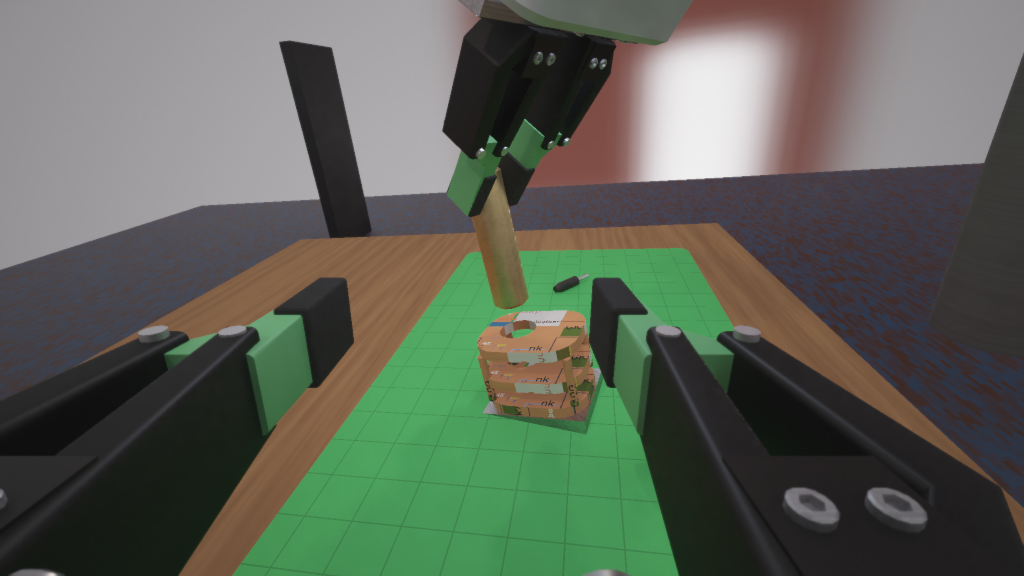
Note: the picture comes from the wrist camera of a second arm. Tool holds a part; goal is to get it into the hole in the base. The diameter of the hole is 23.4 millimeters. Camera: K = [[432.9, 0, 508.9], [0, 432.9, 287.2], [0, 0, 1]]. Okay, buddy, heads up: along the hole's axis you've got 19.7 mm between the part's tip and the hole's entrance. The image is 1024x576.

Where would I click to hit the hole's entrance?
[518, 328]

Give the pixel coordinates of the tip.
[512, 302]

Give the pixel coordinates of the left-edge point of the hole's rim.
[500, 333]

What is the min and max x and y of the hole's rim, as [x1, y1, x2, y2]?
[500, 320, 536, 338]

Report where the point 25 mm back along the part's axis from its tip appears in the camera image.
[502, 264]

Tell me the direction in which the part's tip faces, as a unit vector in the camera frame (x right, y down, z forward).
[0.22, 0.91, 0.36]

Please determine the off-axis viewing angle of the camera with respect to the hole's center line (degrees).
64

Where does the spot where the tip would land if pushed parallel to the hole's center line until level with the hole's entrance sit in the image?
[518, 331]

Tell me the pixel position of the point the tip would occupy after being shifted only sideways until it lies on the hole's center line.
[511, 300]

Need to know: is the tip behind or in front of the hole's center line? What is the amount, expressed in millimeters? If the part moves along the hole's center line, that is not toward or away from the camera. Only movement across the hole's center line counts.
3.1 mm in front

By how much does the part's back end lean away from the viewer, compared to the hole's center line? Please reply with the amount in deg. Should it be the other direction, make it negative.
0
